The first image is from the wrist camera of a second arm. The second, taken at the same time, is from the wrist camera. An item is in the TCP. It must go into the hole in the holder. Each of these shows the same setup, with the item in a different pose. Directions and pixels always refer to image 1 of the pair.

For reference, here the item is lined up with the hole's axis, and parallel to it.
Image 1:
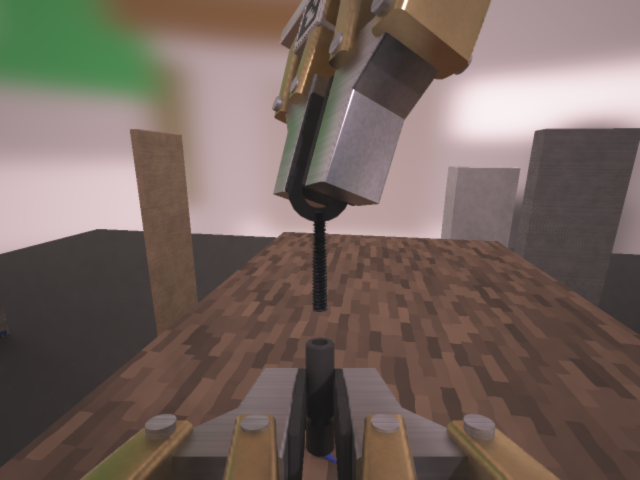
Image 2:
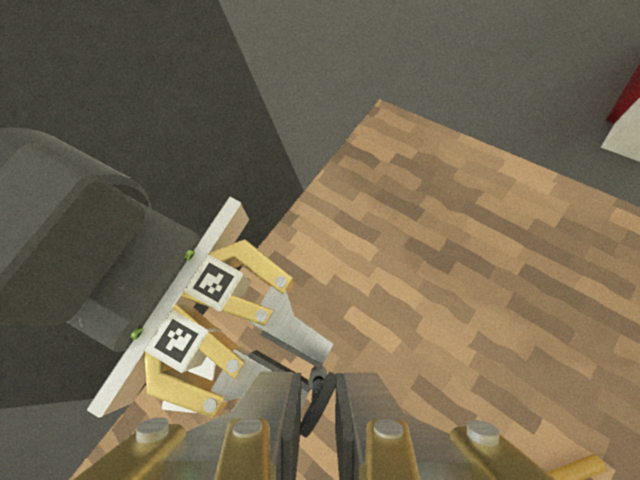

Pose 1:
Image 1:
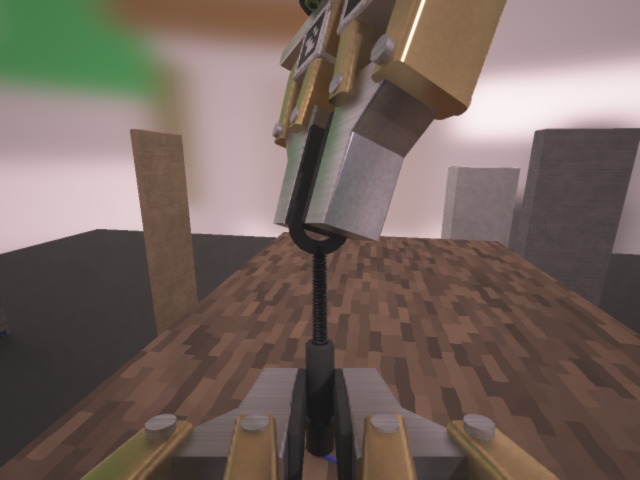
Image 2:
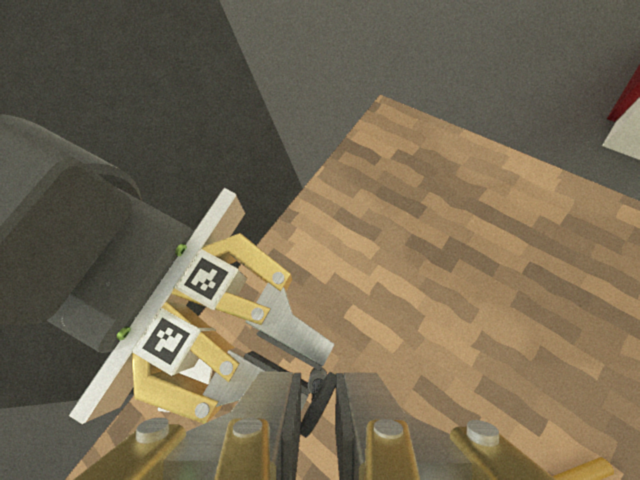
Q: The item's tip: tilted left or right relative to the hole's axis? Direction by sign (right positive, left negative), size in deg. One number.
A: 0
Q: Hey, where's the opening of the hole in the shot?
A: (319, 342)

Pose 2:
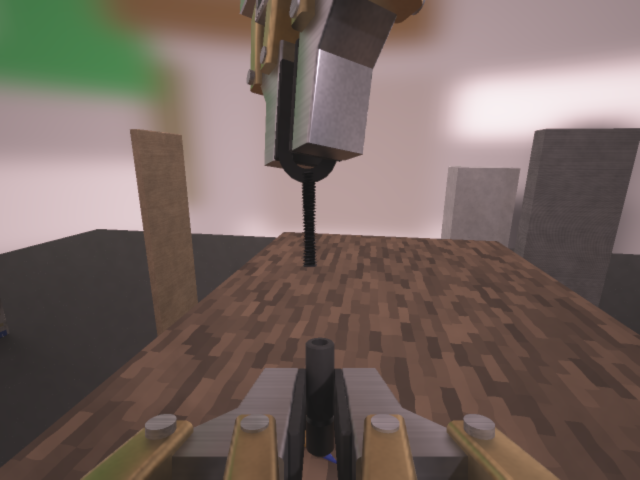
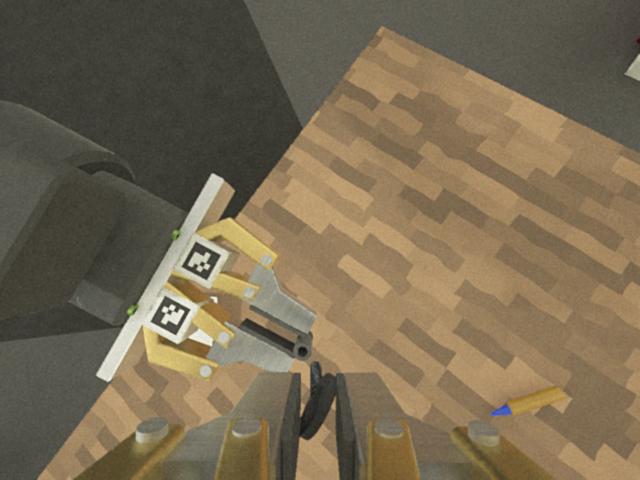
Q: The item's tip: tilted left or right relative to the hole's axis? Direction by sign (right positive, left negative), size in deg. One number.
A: +1
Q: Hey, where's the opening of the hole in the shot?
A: (319, 342)

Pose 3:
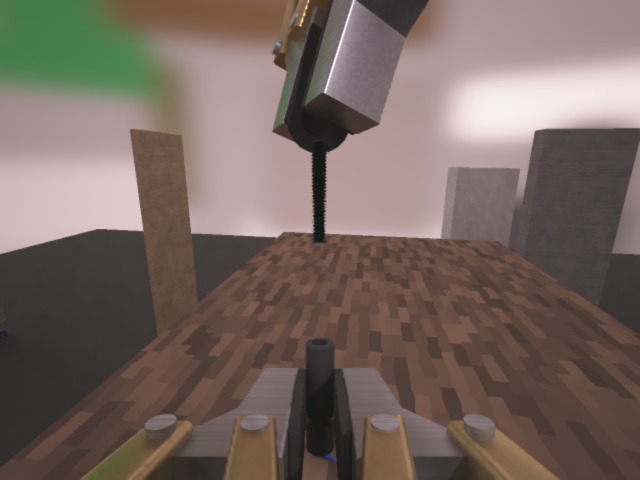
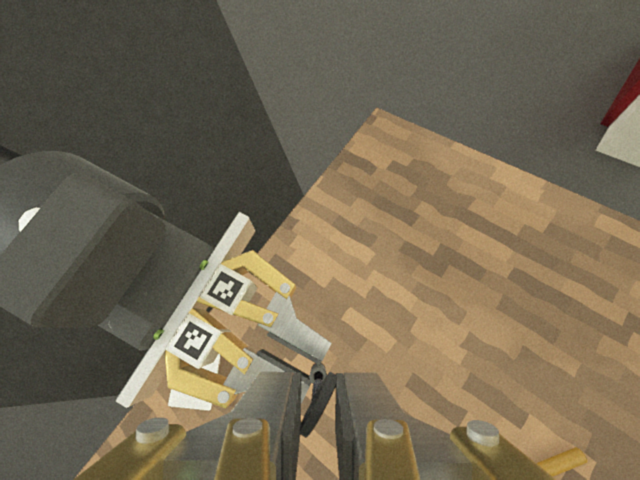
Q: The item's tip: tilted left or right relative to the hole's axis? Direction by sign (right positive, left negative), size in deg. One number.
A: 0
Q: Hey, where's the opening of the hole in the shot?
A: (319, 342)
